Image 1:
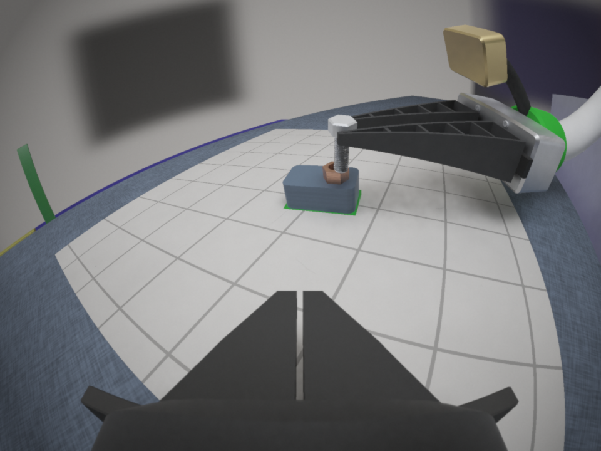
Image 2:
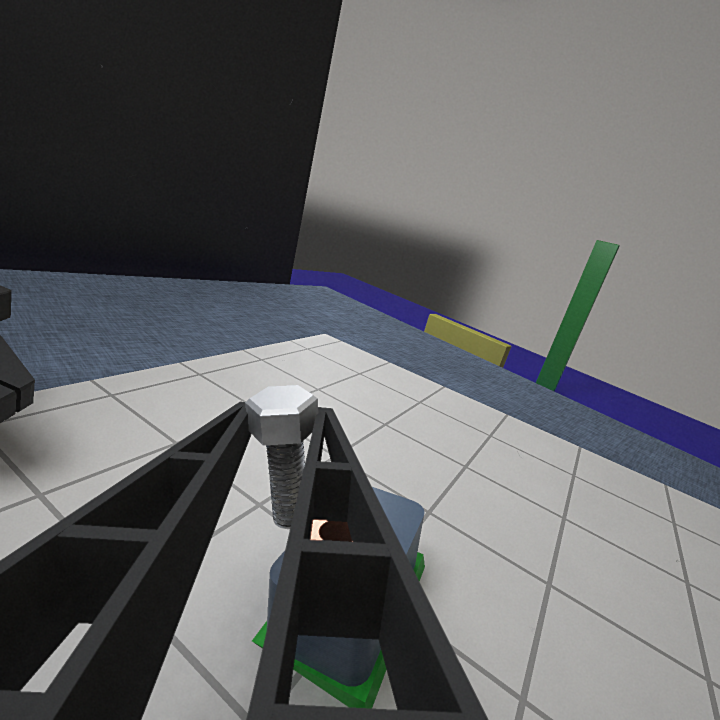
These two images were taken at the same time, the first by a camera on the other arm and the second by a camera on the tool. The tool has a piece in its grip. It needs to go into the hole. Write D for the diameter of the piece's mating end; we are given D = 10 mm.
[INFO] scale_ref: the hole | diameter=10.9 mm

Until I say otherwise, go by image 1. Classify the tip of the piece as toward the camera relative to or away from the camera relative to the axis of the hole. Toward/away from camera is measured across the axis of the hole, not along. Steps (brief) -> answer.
Image 1: tip at (341, 169), hole at (335, 166)
Image 2: tip at (290, 517), hole at (337, 532)
Let g be the gap along the axis, d the offset away from image 1's camera, and s the offset to the right in image 1
s ≈ 3.9 mm
In image 1 it looks -2.0 mm out along the axis: 0.88 g + 0.47 d - 0.01 s = -2.0
In image 2 it looks -13.5 mm across the axis (right is positive): 0.99 d - 0.16 s = -13.5
Solving: g = 4.7 mm, d = -13.0 mm
Answer: toward
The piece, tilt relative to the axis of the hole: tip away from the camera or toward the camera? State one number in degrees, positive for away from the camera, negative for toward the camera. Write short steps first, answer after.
If it were straight, the piece would be seen about 61° from end-on
It's seen about 56° from end-on
Its back end leans 61 - 56 = 5° toward the camera, so its tip points away from the camera
Answer: 5
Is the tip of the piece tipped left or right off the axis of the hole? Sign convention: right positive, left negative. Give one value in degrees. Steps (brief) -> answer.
Tip at (341, 169)
30 mm back along its center line: (342, 130)
If it were straight, that would be at (338, 128)
The difference has a component of 3.6 px right
At about 1.6 px/mm, that's 3.6 / 1.6 = 2.2 mm
Its back end leans asin(2.2 / 30) = 4° that way, so its tip points left
Answer: -4
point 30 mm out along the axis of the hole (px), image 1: (332, 128)
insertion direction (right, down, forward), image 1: [0.13, 0.75, 0.65]
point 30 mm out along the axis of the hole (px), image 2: (347, 439)
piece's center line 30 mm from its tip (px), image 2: (283, 422)
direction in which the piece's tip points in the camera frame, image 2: [0.01, 0.94, 0.34]
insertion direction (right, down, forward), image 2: [-0.11, 0.95, 0.29]
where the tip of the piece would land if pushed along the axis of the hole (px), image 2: (289, 531)
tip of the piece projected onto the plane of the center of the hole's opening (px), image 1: (341, 175)
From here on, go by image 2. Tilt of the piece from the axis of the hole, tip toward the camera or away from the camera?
away
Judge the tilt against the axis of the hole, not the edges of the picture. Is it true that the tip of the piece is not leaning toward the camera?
Yes
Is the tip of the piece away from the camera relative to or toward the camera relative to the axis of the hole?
toward
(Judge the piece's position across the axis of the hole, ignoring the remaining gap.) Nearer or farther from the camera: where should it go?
farther
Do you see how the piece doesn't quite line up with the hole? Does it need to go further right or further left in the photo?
It needs to go further right.
